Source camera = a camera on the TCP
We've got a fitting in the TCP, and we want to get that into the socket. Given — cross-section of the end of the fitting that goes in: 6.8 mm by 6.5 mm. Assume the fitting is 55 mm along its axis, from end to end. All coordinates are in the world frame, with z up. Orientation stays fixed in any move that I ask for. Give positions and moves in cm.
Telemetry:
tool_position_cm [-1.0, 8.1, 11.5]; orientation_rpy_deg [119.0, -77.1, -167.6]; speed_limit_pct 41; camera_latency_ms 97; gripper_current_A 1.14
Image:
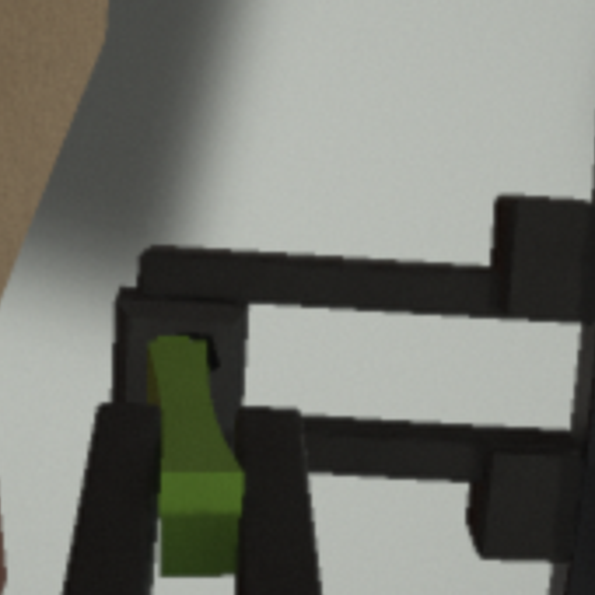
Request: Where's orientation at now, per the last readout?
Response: [119.0, -77.1, -167.6]
